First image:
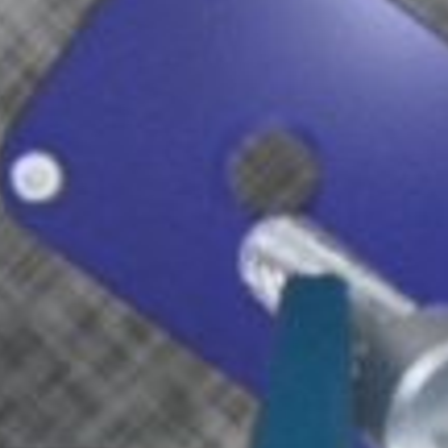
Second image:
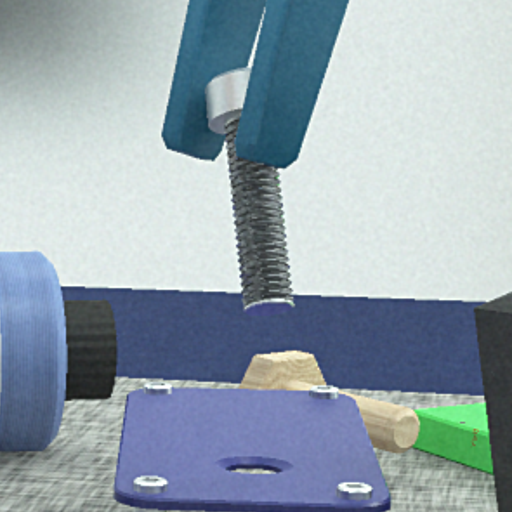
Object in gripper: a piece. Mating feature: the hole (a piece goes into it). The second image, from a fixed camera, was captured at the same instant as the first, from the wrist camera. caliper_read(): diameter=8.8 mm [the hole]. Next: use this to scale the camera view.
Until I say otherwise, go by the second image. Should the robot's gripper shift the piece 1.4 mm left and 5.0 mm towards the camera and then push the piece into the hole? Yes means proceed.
No. Tilt the piece's back end 8° right and 25° towards the camera, pivoting on its tip. Then make that move, and push it straight in.
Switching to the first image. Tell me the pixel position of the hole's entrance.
[268, 173]
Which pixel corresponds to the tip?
[281, 255]
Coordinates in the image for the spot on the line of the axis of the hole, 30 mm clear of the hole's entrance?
[238, 218]
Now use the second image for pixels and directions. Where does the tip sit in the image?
[268, 309]
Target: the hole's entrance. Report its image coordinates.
[253, 464]
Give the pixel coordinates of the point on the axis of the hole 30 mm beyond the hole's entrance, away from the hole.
[261, 274]
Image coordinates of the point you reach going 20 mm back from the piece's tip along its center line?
[255, 188]
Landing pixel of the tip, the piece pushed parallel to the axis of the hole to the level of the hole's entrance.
[263, 458]
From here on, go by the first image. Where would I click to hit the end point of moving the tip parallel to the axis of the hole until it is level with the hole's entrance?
[299, 215]
